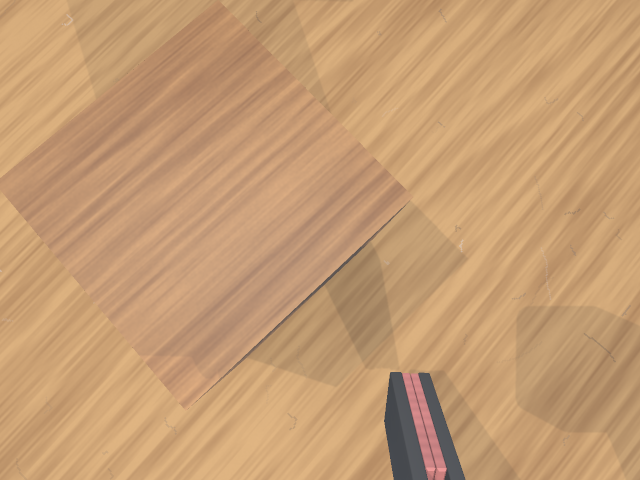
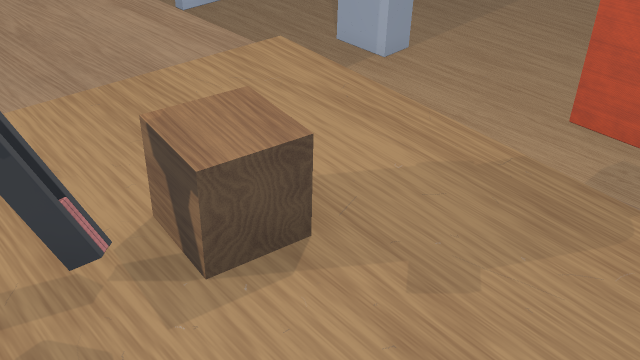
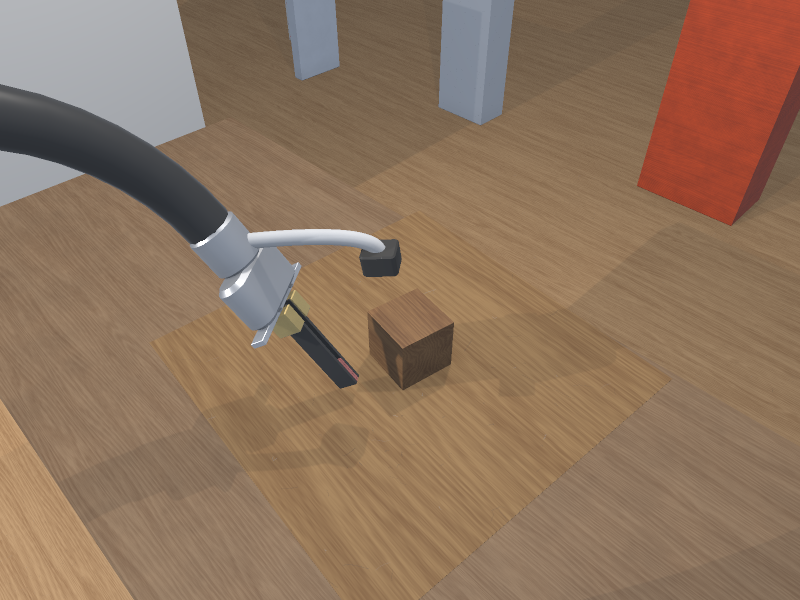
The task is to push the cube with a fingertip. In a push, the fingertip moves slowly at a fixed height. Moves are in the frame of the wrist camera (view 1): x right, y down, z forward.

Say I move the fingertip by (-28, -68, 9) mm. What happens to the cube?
It slides, and turns counterclockwise by about 35° (seen from above).
